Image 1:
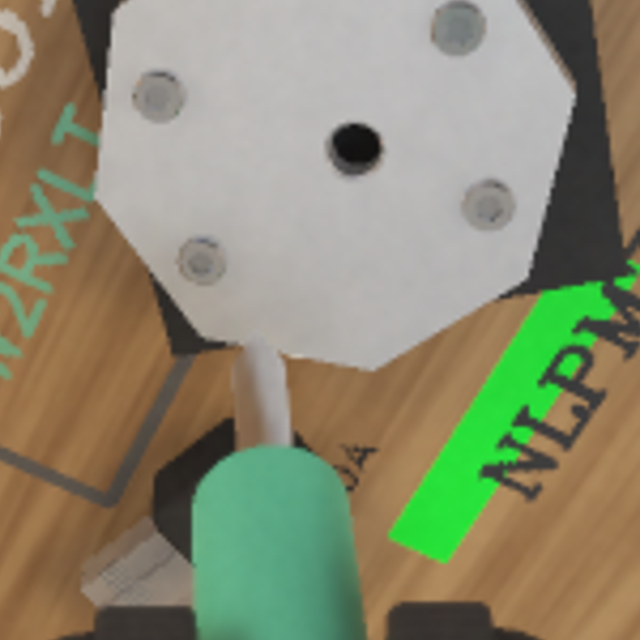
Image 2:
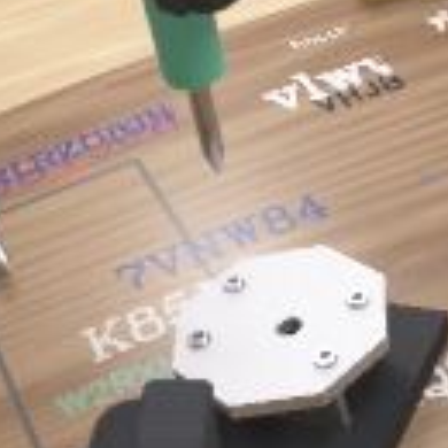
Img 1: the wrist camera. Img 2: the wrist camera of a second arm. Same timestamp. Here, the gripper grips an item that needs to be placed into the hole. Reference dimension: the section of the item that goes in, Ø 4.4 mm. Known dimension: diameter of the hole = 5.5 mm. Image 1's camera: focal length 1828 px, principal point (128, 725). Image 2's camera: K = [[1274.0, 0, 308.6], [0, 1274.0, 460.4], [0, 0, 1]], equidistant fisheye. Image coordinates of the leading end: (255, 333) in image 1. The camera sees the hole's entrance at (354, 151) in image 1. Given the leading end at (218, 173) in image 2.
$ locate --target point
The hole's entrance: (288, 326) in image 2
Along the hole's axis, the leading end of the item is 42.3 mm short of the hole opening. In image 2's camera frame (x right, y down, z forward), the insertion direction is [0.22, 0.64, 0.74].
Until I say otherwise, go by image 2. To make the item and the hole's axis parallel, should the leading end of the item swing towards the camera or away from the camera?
Towards
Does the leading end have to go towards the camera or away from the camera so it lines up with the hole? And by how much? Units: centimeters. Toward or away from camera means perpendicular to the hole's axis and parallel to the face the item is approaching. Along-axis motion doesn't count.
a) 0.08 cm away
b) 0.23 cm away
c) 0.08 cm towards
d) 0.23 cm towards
d
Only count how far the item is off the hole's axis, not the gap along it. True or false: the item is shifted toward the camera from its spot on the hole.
False
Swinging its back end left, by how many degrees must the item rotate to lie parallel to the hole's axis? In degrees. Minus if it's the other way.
4
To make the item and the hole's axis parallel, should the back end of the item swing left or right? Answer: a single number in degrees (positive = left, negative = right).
4
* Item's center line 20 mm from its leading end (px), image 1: (265, 457)
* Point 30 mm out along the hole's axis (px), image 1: (320, 264)
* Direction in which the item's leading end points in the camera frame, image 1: [0.01, -0.65, 0.76]
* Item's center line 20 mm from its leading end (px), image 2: (201, 99)
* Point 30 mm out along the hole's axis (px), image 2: (254, 220)
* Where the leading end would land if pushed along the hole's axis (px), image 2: (270, 324)
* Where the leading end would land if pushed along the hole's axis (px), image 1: (314, 163)
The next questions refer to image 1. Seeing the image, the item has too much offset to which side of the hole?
The left
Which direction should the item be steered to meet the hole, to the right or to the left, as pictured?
It should be steered to the right.
